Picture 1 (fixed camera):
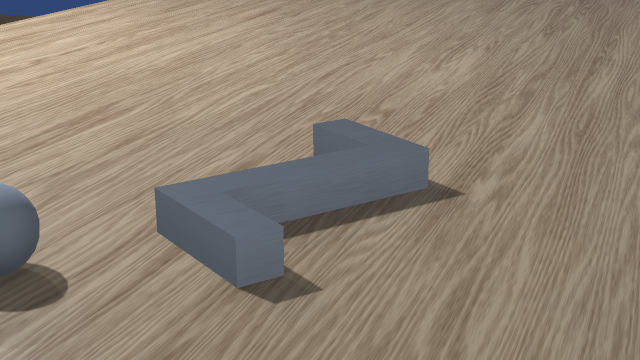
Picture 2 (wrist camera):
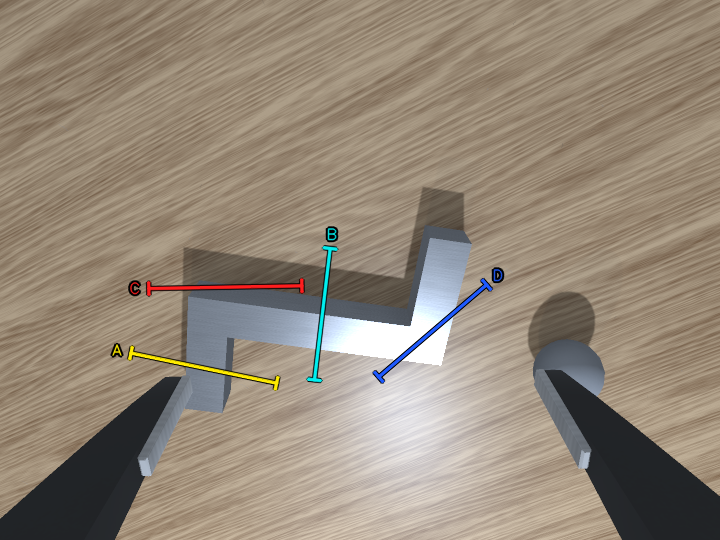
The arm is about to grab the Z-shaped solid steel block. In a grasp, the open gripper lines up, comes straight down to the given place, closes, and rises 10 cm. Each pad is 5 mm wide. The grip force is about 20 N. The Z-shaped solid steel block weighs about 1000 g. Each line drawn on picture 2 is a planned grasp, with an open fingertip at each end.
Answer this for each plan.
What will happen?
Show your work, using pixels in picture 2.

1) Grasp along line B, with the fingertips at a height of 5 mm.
Open fingertips: (314, 379) and (330, 248)
Way in: clear.
The fingers overlap it by 18 mm from their tips.
Width at the pads: 22 mm
Once gripped, the pads press on it head-on.
Weight: about 1000 g
Center of mass: (319, 322), 1 mm horizontally from the middle of where it's gripped
The pads can hold that.
Answer: It's held firmly, and lifts cleanly.
